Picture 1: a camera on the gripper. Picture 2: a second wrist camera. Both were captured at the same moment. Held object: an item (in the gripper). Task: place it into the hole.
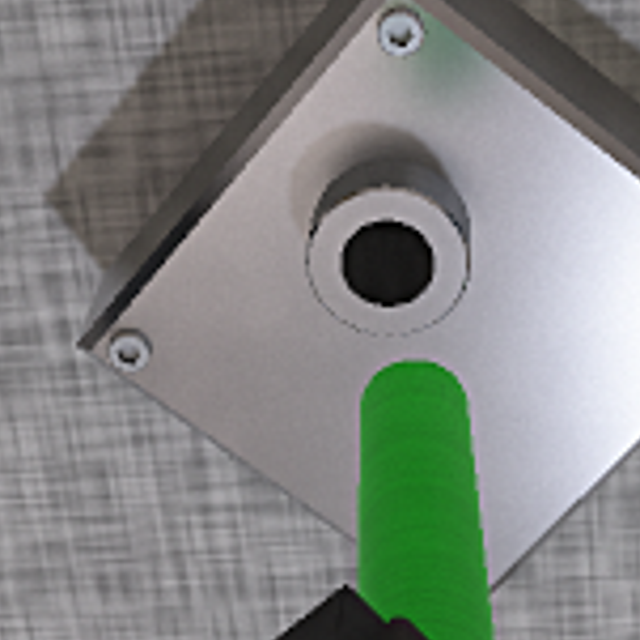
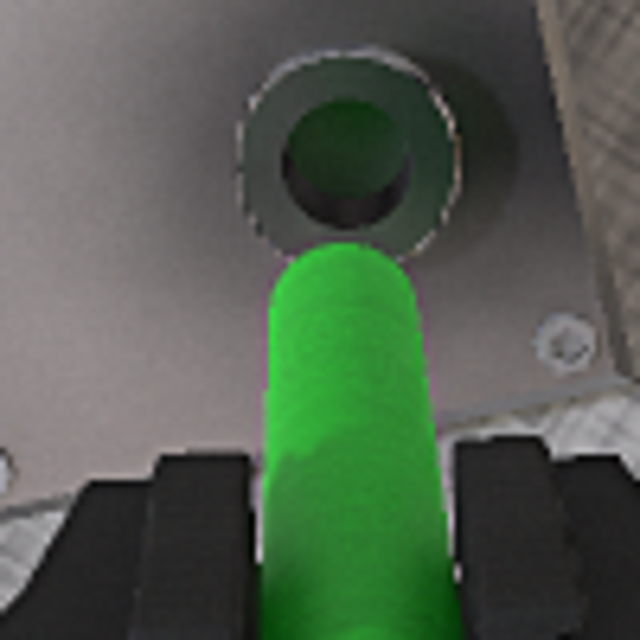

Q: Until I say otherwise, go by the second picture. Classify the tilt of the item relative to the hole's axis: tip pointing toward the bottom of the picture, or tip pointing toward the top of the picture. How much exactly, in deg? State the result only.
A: Up, 5 deg

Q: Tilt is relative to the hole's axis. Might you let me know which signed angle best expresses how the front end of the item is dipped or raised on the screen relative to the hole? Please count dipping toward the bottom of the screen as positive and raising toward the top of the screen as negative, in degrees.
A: -5°

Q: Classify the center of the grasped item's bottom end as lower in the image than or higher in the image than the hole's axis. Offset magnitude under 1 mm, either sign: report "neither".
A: Lower

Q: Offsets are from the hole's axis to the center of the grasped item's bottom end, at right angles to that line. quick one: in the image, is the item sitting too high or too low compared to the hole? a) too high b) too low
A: b

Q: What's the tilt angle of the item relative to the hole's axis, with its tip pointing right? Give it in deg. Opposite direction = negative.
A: -1
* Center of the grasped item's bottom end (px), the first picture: [414, 409]
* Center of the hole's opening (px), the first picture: [387, 263]
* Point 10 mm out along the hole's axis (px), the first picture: [383, 300]
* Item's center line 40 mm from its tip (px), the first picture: [424, 613]
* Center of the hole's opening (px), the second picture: [347, 164]
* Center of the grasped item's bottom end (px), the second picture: [343, 315]
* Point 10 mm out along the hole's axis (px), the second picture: [345, 178]
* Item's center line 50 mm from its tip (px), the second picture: [355, 534]
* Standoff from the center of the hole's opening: 43 mm
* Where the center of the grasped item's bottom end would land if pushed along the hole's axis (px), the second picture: [350, 234]
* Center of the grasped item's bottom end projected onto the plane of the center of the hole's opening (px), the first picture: [426, 234]

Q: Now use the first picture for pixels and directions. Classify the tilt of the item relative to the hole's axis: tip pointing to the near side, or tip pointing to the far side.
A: Far side
